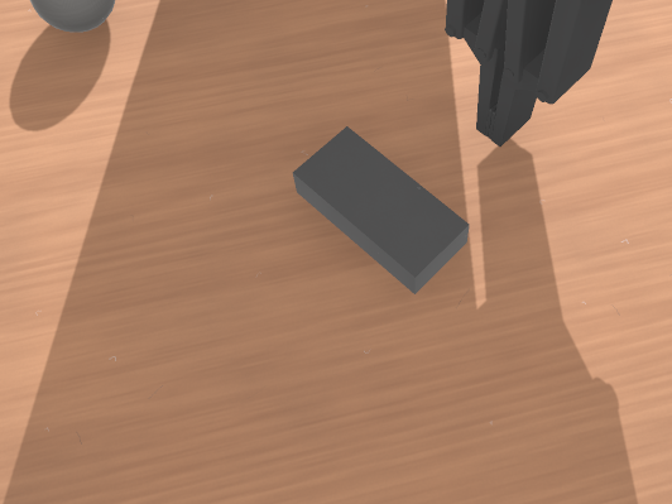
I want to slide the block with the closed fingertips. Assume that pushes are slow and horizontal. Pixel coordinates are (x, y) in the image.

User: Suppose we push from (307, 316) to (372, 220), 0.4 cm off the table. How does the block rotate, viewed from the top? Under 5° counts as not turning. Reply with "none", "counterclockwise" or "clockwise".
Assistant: none
